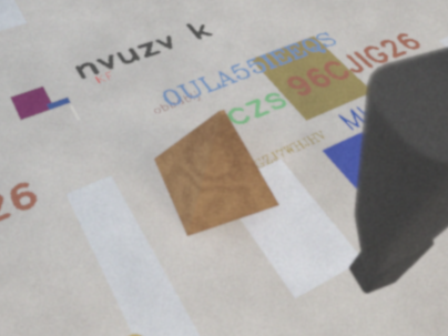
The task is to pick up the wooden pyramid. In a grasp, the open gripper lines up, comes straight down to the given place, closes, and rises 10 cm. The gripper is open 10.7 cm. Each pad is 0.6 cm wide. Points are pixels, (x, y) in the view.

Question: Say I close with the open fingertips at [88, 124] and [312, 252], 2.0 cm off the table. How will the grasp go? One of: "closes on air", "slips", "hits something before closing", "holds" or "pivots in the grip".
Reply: slips
